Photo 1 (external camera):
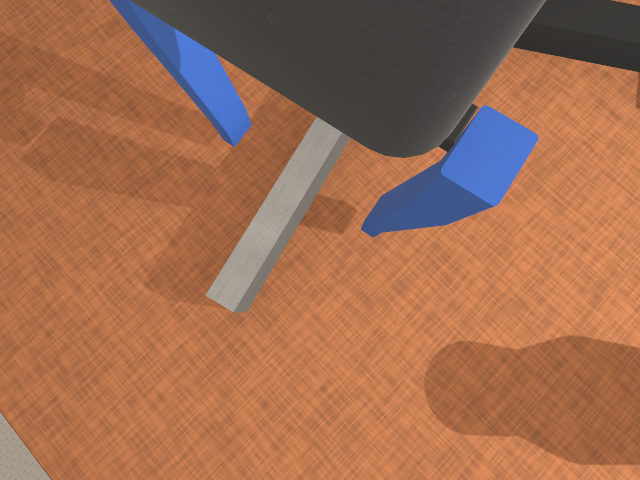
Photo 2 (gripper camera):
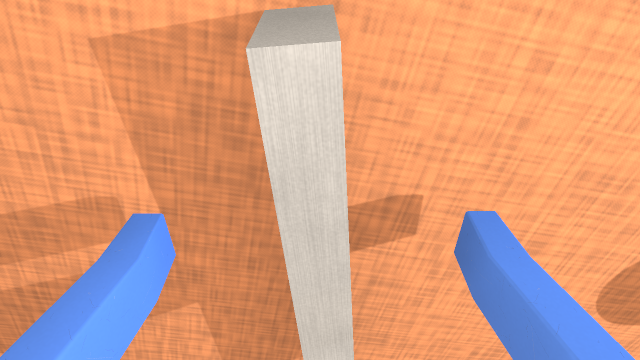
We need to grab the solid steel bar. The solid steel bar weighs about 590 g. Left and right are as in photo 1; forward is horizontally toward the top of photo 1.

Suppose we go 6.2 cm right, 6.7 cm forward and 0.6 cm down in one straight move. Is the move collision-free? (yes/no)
yes
